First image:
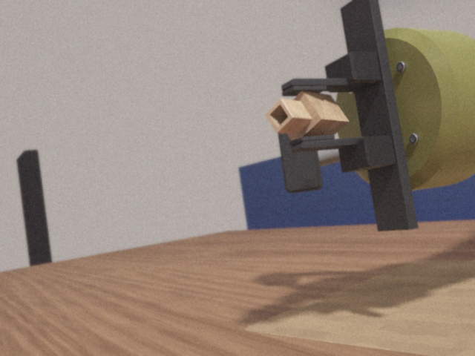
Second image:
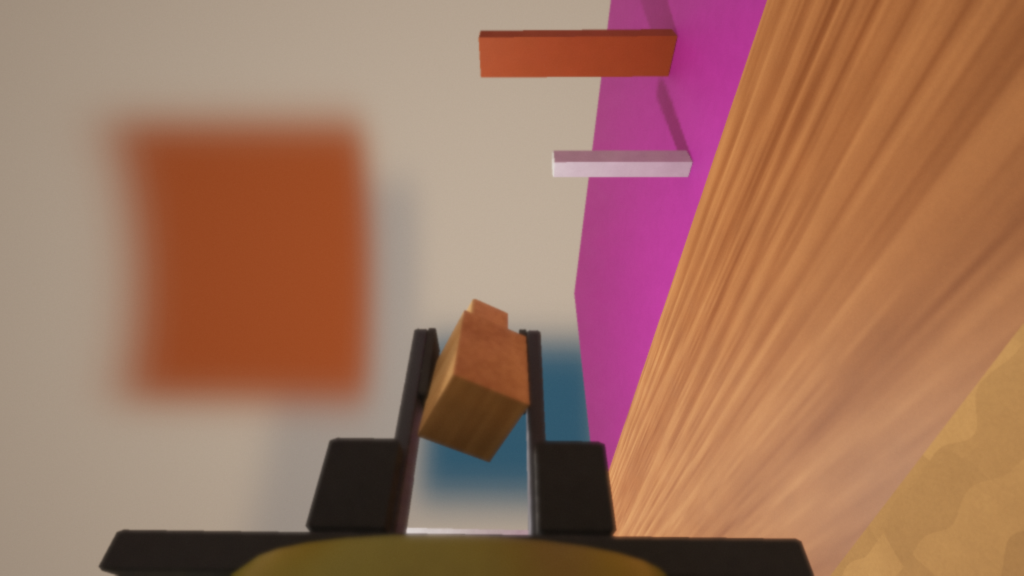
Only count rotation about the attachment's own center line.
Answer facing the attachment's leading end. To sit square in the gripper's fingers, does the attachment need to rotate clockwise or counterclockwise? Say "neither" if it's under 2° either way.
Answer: Clockwise
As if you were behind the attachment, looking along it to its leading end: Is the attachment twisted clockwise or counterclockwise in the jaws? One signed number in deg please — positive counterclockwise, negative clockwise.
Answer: -26.3
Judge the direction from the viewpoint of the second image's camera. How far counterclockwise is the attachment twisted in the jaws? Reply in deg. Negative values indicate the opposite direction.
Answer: -26.3
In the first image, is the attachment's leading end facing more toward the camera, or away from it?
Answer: Toward
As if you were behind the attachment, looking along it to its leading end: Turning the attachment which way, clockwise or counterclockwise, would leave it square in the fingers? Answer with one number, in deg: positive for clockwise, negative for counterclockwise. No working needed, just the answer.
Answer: -26.3
